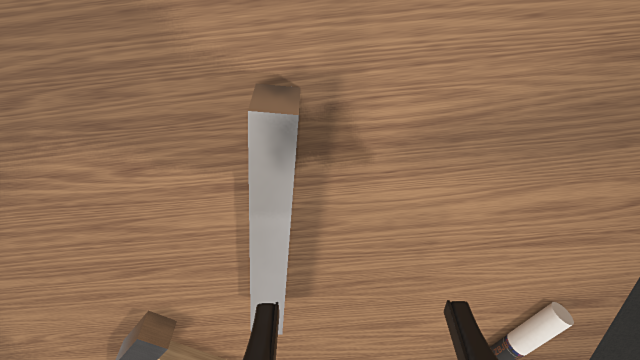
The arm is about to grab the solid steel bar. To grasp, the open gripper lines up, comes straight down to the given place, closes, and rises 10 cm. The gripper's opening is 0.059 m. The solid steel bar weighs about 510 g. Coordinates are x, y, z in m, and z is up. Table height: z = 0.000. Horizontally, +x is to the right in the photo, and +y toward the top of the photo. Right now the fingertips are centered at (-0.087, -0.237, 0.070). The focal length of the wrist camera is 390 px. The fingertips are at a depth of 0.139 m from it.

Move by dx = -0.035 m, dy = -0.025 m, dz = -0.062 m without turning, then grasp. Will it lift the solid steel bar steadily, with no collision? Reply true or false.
true
